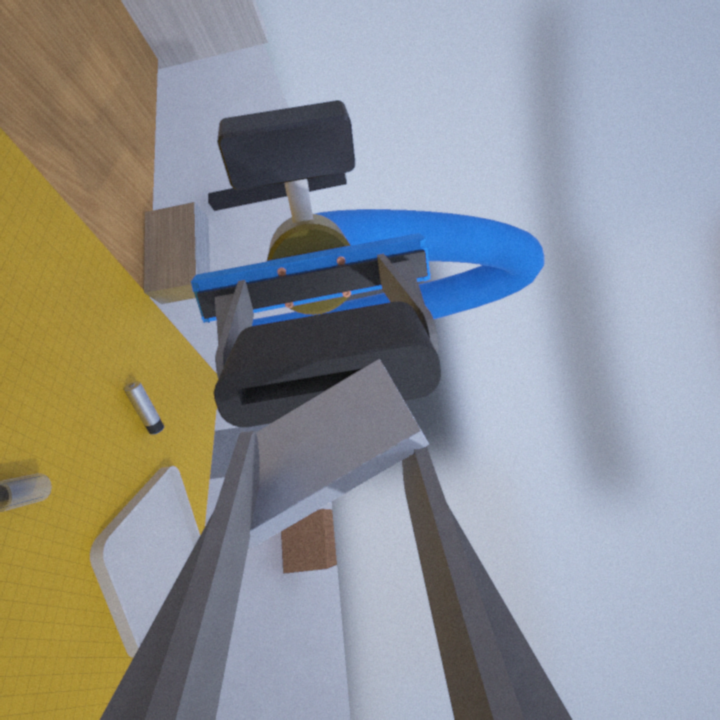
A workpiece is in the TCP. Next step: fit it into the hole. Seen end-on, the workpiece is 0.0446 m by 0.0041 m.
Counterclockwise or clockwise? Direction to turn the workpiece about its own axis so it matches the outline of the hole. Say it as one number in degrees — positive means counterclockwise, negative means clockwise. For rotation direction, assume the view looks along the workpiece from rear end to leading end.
-20.3
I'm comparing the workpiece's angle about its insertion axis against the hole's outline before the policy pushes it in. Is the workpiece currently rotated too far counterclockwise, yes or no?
Yes.
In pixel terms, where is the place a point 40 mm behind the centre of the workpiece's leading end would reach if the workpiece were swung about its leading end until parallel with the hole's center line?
(315, 489)
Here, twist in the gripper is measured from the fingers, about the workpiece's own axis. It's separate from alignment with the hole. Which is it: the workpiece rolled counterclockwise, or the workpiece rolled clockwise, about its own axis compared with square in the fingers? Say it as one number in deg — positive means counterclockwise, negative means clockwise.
30.2
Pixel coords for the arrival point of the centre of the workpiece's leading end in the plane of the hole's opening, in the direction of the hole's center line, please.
(318, 384)
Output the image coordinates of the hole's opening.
(310, 385)
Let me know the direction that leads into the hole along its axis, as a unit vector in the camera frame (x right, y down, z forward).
[-0.06, -0.40, 0.91]
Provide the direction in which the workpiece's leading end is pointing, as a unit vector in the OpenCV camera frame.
[-0.15, -0.33, 0.93]
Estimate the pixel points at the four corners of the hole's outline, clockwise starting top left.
(237, 389), (380, 365), (383, 381), (241, 405)
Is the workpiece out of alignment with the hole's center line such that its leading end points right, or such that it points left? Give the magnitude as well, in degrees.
left, 4.8°
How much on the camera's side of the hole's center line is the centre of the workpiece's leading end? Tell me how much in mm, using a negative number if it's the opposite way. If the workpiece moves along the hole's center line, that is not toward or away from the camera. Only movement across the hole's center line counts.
0
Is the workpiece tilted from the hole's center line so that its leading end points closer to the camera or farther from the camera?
farther
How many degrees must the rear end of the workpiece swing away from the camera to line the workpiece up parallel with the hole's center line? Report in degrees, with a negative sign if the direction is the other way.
4.9
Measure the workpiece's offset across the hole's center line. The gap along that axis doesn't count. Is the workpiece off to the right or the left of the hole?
It's off to the right.
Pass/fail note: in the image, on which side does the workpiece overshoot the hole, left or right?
Right
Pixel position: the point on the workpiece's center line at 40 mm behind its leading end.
(331, 476)
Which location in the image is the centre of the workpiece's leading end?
(318, 402)
